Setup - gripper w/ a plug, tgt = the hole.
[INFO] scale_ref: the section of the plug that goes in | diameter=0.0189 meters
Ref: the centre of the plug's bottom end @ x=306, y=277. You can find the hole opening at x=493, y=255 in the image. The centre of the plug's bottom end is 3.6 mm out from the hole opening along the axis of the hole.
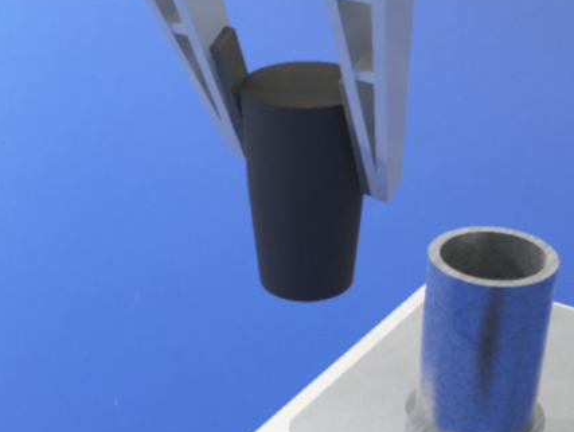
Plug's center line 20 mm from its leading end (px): x=306, y=169
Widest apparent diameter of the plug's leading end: 93 px
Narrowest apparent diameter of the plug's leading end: 47 px
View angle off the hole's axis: 63.0°
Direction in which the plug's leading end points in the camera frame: [0.02, 0.84, 0.55]
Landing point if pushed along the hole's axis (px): x=306, y=295
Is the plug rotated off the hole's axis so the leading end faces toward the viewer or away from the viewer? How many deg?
Away, 1.9°
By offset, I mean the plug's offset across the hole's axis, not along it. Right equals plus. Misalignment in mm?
-32.3 mm
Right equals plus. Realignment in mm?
32.3 mm
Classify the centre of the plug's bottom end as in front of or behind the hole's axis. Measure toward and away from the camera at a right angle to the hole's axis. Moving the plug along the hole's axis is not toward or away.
In front
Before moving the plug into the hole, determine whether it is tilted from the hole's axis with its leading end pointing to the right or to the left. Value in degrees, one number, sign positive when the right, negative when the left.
+0.8
